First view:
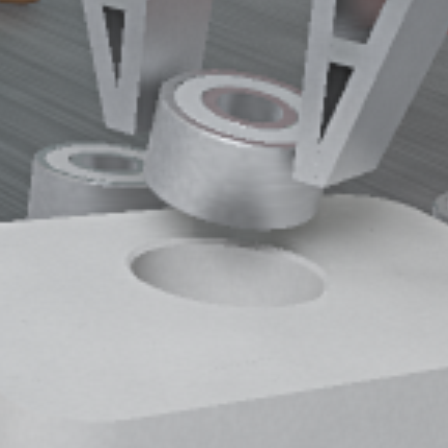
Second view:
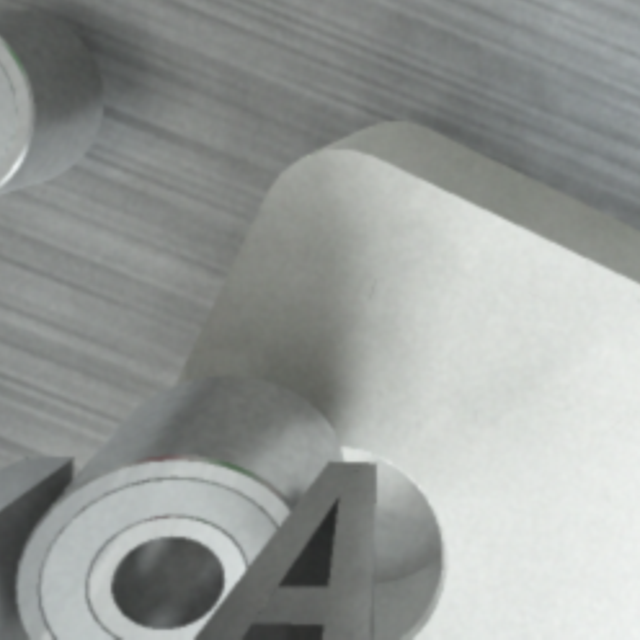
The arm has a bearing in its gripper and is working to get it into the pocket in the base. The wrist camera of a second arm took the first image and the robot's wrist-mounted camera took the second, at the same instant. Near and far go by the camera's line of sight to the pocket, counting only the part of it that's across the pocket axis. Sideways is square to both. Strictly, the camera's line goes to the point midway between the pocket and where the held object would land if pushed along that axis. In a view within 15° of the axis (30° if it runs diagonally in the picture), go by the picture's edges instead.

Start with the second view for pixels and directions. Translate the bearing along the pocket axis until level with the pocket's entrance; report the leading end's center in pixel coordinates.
(257, 445)
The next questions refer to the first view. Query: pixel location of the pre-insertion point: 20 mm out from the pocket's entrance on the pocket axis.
(249, 117)
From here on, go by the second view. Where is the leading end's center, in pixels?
(223, 484)
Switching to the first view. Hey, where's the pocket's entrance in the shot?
(229, 270)
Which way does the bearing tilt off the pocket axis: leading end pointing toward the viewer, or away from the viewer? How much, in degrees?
9° away
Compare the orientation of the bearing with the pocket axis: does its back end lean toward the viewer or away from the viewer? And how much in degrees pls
9° toward
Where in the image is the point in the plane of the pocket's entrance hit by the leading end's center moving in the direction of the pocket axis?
(225, 232)
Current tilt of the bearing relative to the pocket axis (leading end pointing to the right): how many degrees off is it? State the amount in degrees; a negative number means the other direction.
-5
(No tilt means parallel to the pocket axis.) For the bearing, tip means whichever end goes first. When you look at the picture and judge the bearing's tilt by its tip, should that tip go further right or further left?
The tip should go further right.
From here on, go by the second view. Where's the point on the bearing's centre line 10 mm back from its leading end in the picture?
(177, 568)
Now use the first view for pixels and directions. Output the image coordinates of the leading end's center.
(231, 185)
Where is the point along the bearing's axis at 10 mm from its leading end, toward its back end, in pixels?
(247, 118)
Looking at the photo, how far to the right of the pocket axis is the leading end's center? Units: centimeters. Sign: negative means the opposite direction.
-0.11
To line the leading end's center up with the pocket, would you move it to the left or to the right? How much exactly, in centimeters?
0.11 cm right
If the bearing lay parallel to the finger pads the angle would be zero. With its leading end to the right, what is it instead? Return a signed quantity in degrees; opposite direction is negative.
-9
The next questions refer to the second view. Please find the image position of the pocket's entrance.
(332, 559)
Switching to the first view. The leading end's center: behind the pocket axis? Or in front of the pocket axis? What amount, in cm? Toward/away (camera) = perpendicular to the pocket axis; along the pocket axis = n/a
1.56 cm behind
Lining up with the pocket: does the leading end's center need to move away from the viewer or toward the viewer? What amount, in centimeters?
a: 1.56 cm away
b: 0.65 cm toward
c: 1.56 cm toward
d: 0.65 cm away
c
